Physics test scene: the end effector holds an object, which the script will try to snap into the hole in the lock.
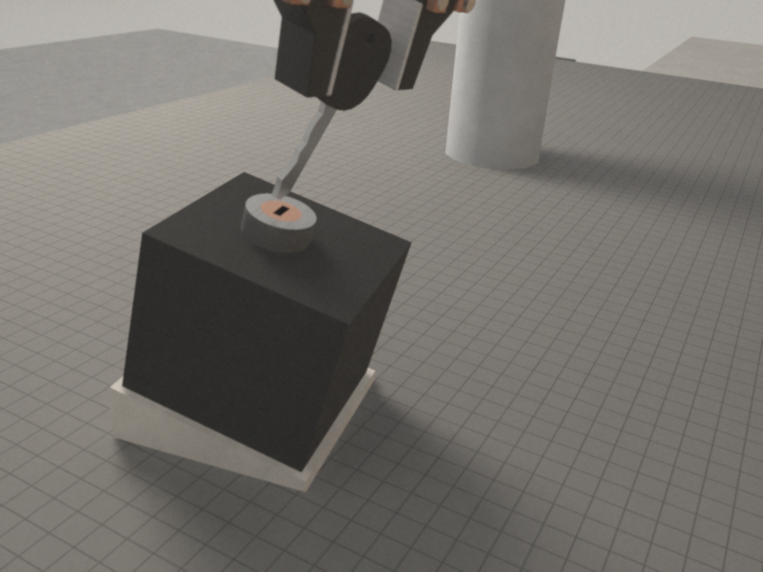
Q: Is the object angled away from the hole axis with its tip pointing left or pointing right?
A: left
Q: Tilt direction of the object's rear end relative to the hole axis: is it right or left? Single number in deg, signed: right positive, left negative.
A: 16
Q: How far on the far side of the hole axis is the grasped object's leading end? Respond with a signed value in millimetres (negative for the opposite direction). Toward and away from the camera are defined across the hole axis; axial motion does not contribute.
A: -2
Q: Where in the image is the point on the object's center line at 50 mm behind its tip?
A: (357, 53)
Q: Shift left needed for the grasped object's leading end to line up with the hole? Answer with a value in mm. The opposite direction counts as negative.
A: -3
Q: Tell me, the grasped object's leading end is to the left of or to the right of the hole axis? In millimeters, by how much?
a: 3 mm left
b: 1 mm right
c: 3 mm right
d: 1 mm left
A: a
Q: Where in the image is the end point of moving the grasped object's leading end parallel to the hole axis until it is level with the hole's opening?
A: (272, 211)
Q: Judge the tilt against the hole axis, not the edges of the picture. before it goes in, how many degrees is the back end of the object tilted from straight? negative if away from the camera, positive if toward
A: -12°
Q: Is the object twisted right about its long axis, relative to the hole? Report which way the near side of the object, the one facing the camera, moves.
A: no
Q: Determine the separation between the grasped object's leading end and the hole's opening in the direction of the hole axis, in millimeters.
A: 5 mm
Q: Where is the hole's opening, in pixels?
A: (281, 210)
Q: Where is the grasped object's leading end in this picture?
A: (275, 197)
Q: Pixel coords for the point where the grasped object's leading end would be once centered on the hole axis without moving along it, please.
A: (284, 196)
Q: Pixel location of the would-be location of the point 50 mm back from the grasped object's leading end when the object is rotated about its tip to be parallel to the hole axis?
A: (312, 38)
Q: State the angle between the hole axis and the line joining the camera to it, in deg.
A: 63°
